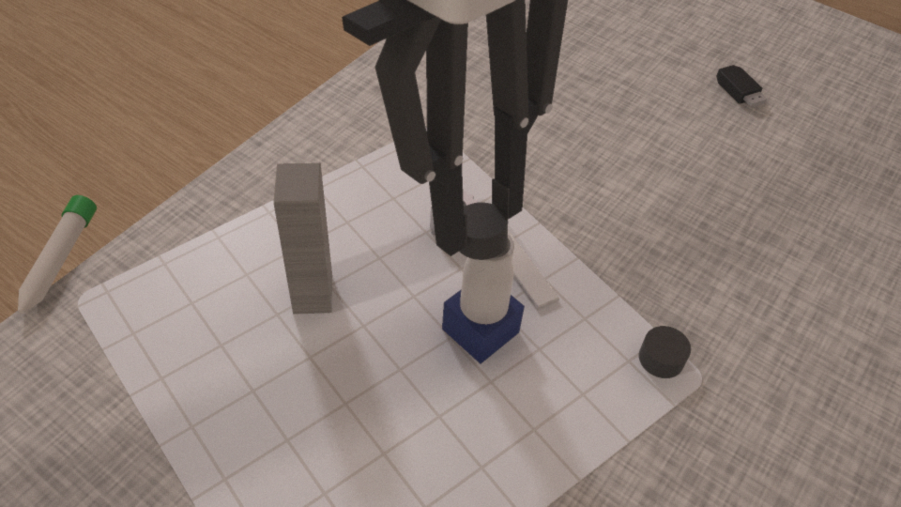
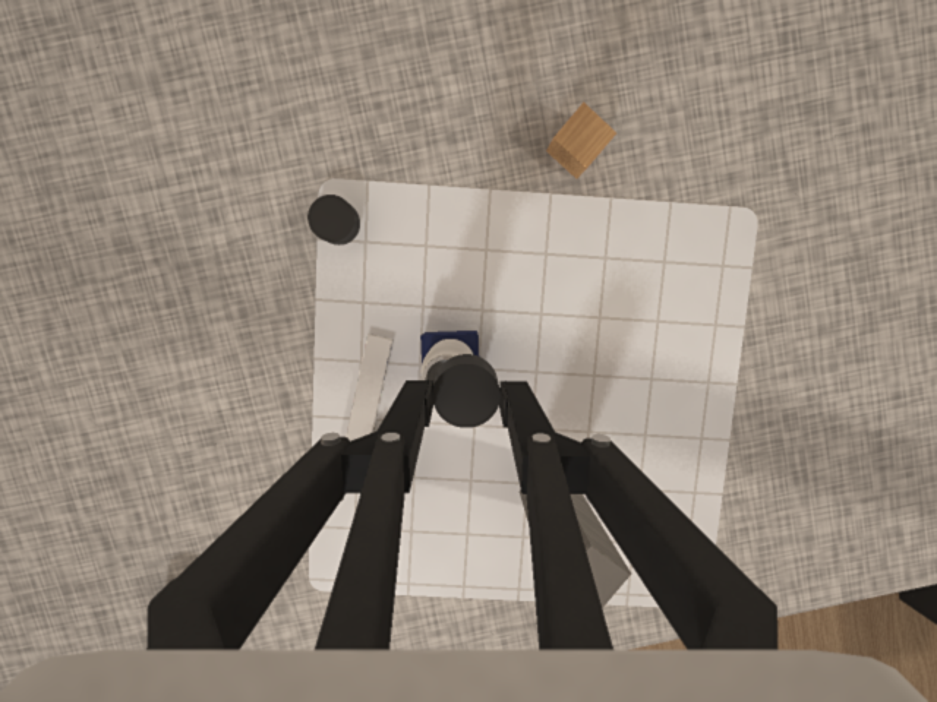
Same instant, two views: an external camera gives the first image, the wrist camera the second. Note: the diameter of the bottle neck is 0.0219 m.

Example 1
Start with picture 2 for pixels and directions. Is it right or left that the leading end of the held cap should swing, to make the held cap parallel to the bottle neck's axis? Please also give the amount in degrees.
1° left
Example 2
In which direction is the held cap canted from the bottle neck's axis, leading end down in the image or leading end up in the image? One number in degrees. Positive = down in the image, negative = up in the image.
-8
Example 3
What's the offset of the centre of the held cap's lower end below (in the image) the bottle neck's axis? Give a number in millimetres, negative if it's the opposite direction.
0.0
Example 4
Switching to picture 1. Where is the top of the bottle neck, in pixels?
x=492, y=243
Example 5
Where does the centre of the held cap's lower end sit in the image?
x=481, y=241
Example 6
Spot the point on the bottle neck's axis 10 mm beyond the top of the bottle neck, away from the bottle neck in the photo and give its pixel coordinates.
x=494, y=230
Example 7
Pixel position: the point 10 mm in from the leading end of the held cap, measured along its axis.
x=481, y=226
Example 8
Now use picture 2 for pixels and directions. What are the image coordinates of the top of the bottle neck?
x=446, y=380
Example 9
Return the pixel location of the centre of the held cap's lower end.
x=466, y=384
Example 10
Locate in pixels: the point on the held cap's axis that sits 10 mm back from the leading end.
x=466, y=392
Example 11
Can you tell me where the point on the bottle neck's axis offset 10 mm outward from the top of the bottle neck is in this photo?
x=445, y=385
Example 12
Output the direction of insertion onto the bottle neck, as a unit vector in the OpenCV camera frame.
[-0.02, -0.11, 0.99]
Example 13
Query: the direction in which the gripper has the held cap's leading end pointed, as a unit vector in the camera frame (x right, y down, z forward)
[-0.01, -0.24, 0.97]
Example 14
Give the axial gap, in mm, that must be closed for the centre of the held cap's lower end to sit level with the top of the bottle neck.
7.8 mm
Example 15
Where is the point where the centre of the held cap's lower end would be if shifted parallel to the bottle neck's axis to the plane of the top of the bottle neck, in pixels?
x=466, y=380
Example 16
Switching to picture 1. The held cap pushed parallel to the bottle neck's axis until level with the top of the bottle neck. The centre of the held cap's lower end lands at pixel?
x=480, y=252
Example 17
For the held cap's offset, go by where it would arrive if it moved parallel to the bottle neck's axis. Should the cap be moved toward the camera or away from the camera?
away from the camera
